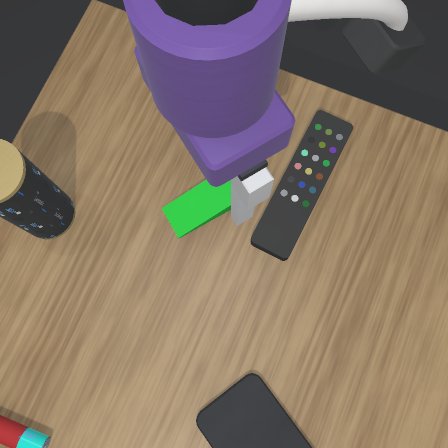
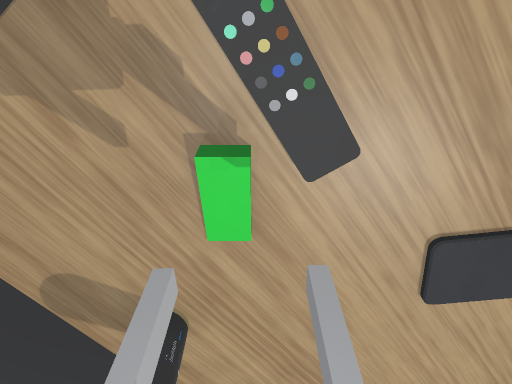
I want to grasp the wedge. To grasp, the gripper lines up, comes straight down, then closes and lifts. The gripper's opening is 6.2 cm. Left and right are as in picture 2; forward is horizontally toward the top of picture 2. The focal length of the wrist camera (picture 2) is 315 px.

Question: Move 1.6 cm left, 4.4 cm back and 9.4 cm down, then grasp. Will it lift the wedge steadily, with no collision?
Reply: No
